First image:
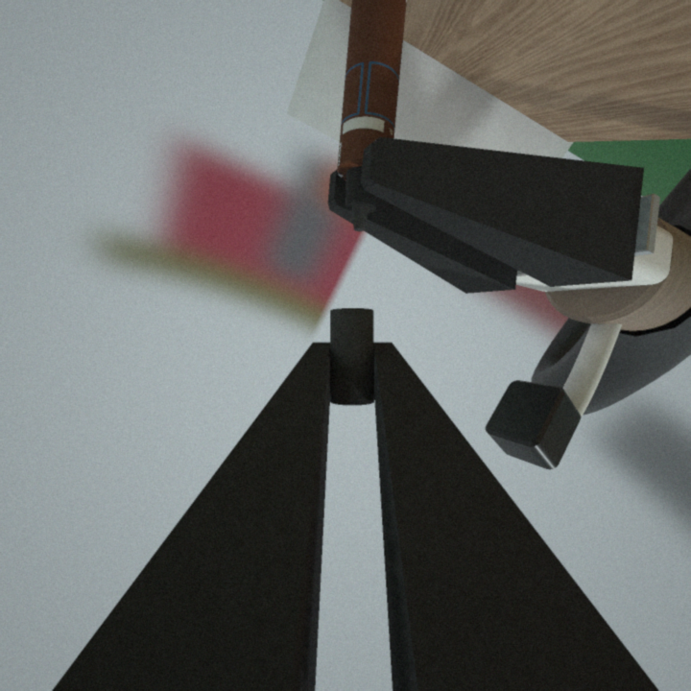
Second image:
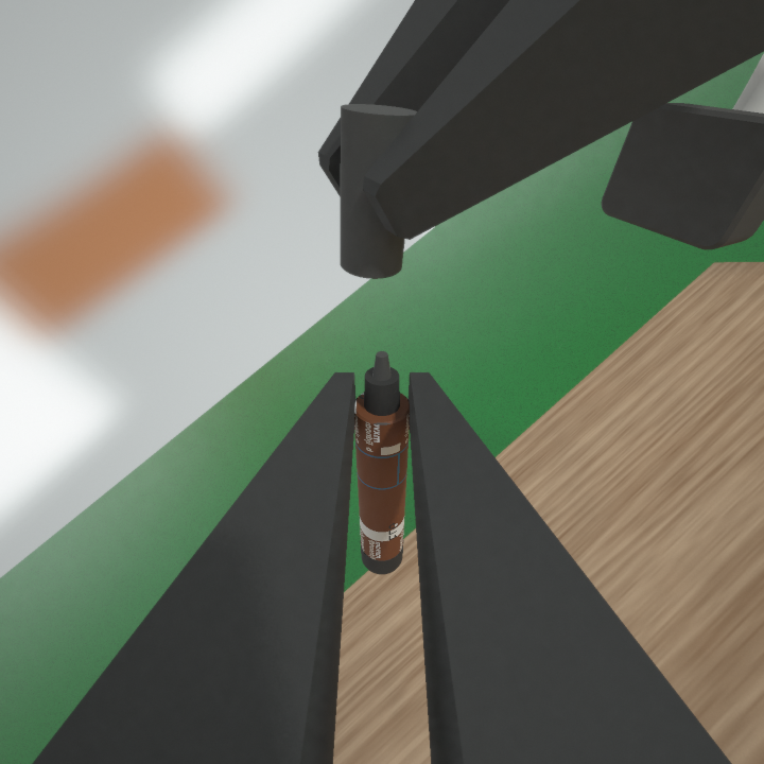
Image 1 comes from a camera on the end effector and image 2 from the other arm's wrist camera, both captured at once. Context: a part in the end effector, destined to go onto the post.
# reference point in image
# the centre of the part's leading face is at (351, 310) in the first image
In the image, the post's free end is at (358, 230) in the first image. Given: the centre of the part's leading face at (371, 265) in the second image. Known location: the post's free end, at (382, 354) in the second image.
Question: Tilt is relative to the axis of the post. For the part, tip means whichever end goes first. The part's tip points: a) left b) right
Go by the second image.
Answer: a

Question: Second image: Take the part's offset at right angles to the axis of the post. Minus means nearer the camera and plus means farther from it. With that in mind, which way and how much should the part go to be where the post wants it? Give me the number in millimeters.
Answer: +2 mm

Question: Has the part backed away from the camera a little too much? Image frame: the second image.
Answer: No

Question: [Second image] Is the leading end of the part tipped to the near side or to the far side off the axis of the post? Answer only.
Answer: far side

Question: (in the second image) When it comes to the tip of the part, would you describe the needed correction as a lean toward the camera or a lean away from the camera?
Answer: Toward
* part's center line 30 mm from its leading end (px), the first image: (352, 397)
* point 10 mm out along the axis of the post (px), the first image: (356, 259)
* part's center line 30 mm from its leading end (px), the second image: (379, 119)
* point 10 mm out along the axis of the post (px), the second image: (382, 323)
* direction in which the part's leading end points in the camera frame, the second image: [-0.07, 0.76, 0.64]
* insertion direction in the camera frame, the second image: [0.00, 0.81, 0.59]
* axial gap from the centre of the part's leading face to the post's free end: 27 mm
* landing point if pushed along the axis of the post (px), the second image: (372, 357)
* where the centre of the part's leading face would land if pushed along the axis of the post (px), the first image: (358, 232)

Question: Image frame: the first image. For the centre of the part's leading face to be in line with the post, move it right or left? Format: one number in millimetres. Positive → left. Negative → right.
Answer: 0
